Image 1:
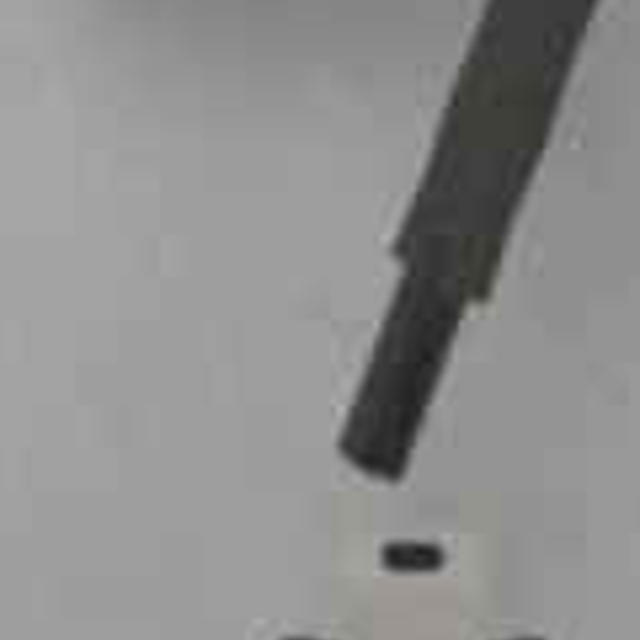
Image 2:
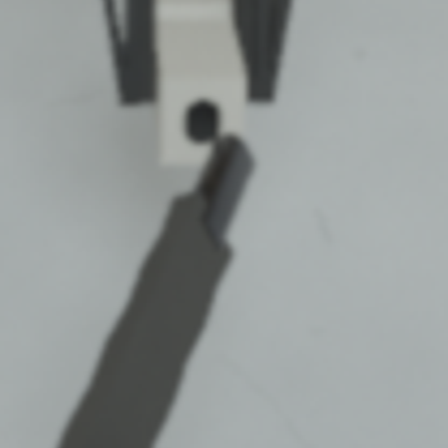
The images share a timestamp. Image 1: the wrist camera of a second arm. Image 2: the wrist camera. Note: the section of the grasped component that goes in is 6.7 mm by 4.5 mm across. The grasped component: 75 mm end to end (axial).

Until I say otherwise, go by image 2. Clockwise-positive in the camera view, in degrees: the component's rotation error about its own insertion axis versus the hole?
-30°
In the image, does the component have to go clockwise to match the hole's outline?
Yes.
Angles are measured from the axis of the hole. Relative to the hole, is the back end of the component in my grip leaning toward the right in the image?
No
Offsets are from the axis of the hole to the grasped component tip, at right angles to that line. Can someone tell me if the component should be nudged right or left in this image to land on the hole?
It should be nudged left.
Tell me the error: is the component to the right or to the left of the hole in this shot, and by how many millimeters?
To the right, 3 millimeters
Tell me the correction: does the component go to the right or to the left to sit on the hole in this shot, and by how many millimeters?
To the left, 3 millimeters
